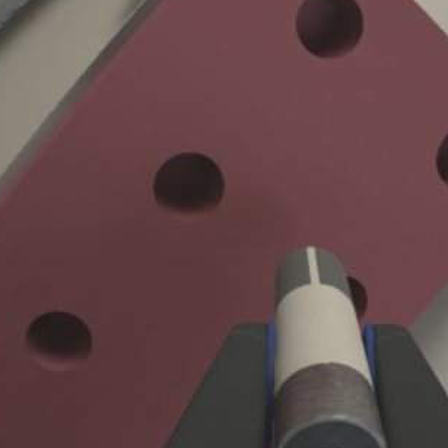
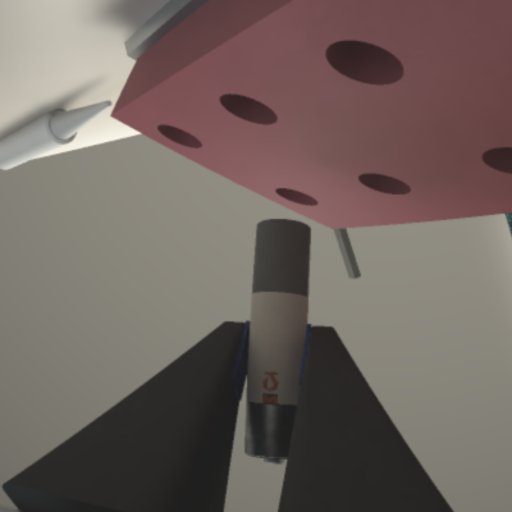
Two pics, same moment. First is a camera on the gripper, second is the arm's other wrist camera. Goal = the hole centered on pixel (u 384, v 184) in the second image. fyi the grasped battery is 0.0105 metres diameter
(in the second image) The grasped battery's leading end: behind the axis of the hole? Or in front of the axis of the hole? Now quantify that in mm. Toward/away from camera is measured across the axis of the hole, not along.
in front, 8.1 mm
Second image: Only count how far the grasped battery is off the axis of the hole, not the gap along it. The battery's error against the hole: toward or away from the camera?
Toward
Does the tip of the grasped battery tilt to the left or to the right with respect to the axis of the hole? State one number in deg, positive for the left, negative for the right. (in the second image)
14
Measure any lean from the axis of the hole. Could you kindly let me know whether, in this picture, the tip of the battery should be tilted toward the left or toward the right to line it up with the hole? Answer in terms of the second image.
The tip should be tilted toward the right.
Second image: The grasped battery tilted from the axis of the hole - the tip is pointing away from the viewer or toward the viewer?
away
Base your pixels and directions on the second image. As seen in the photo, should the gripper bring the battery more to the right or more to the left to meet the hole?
It should bring it more to the right.
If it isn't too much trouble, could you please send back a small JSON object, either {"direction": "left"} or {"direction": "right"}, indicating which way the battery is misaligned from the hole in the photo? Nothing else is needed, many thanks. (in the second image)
{"direction": "left"}
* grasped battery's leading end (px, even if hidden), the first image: (310,279)
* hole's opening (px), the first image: (189,187)
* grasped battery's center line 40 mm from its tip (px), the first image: (328,439)
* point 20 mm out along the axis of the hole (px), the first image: (207,224)
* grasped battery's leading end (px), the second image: (284,225)
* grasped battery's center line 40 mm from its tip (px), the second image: (274,435)
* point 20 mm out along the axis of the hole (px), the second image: (361,273)
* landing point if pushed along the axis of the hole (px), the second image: (308,149)
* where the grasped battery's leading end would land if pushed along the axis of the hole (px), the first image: (282,243)
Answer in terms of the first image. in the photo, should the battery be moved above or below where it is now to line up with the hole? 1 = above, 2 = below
1
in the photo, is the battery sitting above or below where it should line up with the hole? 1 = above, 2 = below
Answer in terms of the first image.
2
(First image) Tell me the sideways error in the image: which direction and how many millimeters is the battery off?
Right, 15.6 mm
